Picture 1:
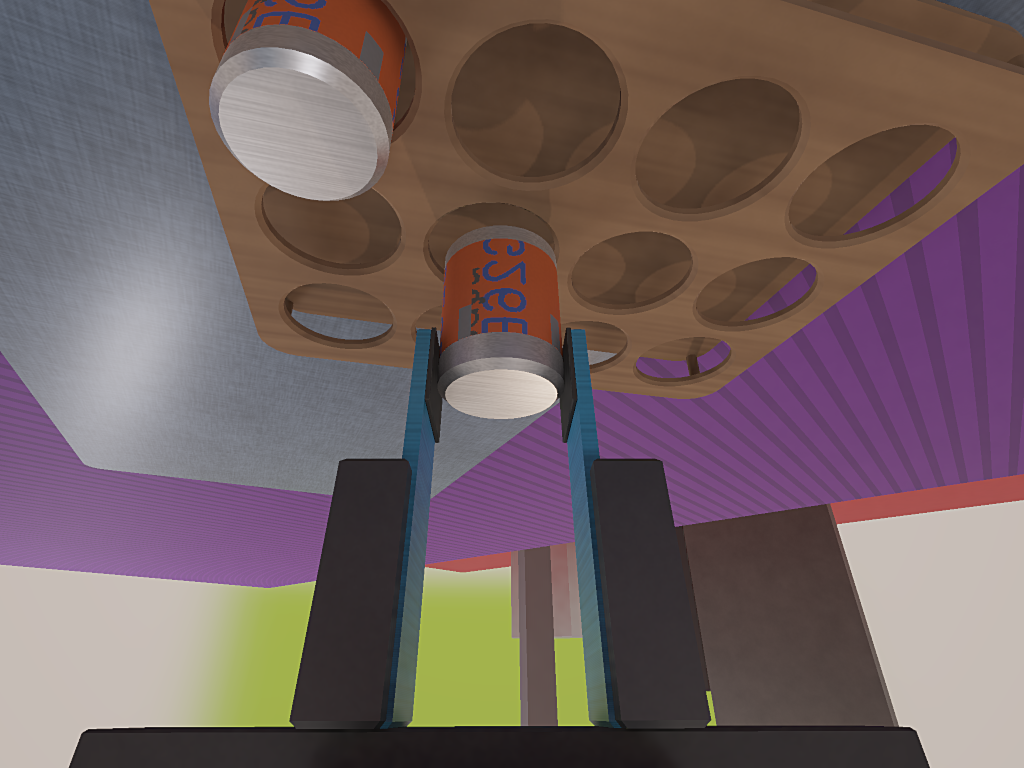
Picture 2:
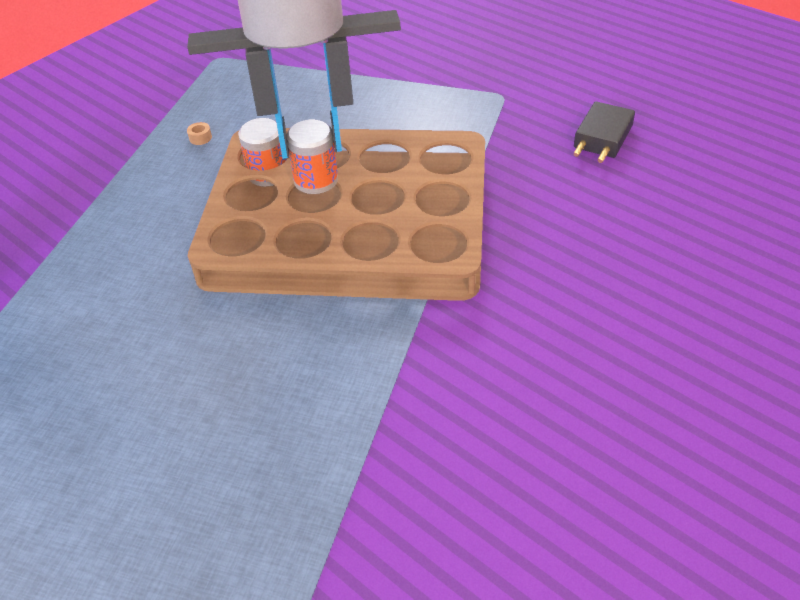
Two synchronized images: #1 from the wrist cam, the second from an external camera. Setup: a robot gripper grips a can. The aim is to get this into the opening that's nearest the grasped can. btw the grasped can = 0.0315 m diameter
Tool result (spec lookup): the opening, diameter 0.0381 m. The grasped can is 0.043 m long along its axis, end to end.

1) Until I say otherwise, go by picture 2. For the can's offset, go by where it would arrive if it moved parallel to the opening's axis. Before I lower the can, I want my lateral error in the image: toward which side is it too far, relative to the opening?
The right.

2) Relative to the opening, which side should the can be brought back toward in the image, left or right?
Left

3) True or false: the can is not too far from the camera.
False

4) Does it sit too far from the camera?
Yes.
